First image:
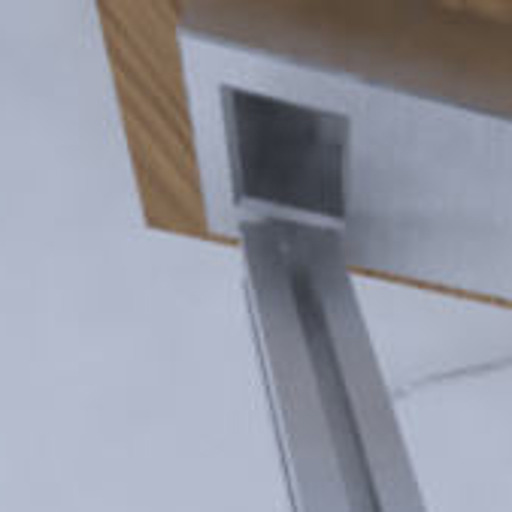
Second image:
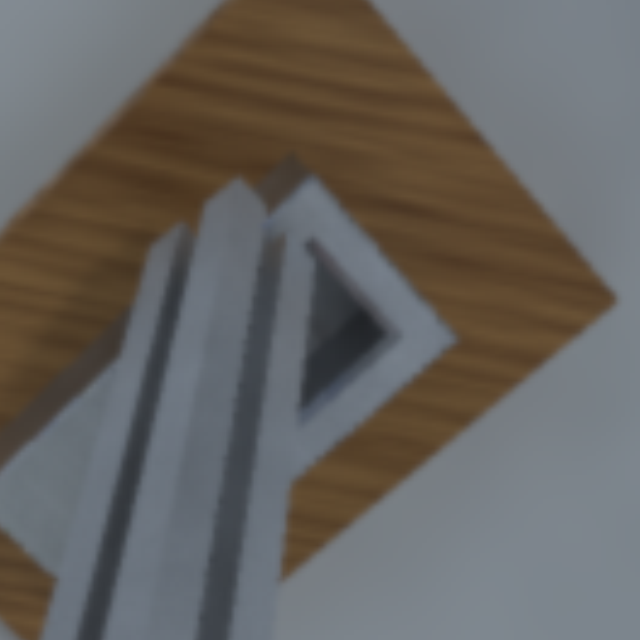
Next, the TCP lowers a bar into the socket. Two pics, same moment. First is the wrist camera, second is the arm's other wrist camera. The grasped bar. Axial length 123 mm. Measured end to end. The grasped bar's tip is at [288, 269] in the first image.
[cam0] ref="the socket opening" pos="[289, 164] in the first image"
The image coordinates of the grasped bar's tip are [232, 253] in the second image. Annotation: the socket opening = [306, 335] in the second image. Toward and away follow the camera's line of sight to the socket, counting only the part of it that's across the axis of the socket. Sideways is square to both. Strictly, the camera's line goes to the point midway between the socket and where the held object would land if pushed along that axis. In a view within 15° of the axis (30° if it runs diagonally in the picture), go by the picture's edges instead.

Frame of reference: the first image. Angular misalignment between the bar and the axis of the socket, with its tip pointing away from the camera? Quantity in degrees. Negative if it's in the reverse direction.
14

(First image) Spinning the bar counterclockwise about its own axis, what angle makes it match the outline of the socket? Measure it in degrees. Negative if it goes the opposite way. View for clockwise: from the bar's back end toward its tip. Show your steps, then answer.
Across its tip, its midline runs from [241, 267] to [333, 271]
Matched to the socket, that would run from [241, 268] to [333, 270]
So it's rolled about 2° clockwise
Answer: 2

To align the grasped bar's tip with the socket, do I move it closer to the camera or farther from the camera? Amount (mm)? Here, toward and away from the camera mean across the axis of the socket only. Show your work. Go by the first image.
The first image: tip at [288, 269], socket at [289, 164]
The second image: tip at [232, 253], socket at [306, 335]
Let g be the gap along the axis, d the offset away from the first image's camera, and s the offset to the right in the first image
s ≈ 4.6 mm
In the first image it looks 14.4 mm out along the axis: 0.56 g + 0.83 d - 0.02 s = 14.4
In the second image it looks -13.8 mm out along the axis: 0.27 g - 0.96 d - 0.06 s = -13.8
Solving: g = 3.5 mm, d = 15.1 mm
Answer: closer, 15.1 mm

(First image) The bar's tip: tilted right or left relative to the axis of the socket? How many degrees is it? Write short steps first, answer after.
Tip at [288, 269]
50 mm back along its center line: [340, 466]
If it were straight, that would be at [218, 492]
The difference has a component of 104.4 px right
At about 7.62 px/mm, that's 104.4 / 7.62 = 13.7 mm
Its back end leans asin(13.7 / 50) = 16° that way, so its tip points left
Answer: left, 16°

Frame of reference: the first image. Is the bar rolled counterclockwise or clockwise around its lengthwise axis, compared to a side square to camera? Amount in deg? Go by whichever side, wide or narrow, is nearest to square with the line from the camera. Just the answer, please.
clockwise, 12°
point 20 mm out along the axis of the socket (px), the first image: [261, 244]
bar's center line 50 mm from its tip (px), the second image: [185, 494]
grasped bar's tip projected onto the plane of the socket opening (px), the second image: [230, 248]
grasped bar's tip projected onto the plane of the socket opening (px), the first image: [292, 256]

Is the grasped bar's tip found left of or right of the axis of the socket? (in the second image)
left

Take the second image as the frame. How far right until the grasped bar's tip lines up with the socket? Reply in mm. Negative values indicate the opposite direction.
10.7

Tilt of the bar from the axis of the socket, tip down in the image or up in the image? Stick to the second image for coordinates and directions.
up

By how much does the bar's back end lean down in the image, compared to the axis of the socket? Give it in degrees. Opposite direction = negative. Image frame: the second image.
19

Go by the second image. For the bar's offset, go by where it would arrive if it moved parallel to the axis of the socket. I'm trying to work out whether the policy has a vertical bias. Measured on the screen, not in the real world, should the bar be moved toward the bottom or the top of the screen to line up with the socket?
Bottom
